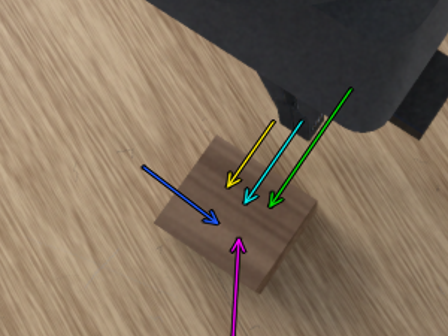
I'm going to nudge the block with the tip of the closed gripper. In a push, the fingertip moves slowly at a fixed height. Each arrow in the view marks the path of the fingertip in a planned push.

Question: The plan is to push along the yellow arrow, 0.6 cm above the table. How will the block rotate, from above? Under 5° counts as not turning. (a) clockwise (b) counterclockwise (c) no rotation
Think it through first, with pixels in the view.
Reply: The push goes from [273, 121] to [228, 186].
In the view, it goes mostly down.
The center of mass is at [239, 216].
The push's line passes left of the center of mass.
Pushing down, left of the center of mass, turns it counterclockwise.
Answer: b
